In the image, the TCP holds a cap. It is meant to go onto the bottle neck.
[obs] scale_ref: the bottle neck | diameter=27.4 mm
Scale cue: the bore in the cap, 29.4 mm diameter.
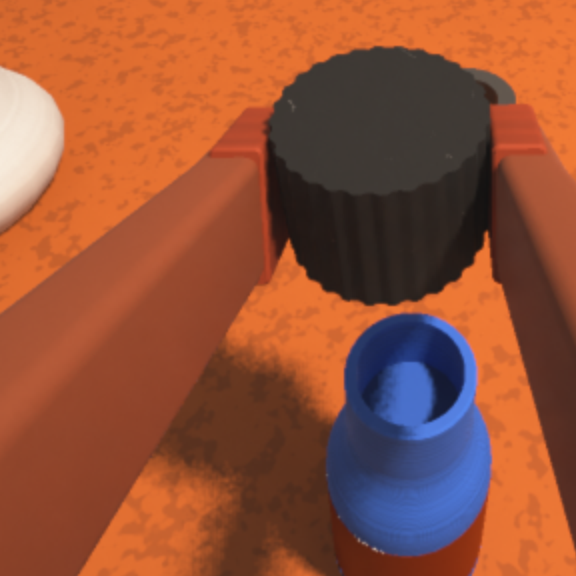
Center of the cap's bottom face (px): [389, 219]
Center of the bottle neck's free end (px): [410, 370]
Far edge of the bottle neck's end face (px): [410, 313]
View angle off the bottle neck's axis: 30 degrees
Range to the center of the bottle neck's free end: 17.3 cm
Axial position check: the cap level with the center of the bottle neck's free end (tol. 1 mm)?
No
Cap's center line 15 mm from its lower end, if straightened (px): [388, 157]
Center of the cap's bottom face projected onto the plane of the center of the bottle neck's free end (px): [390, 363]
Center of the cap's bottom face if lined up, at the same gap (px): [413, 226]
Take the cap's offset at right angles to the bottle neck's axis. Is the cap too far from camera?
Yes
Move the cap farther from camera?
No
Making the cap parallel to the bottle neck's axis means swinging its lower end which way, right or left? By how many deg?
3 degrees left
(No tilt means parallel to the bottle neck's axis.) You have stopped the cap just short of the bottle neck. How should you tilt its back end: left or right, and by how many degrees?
Right, 3°
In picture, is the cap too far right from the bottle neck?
No
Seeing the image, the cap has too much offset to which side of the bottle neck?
The left
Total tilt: 3 degrees
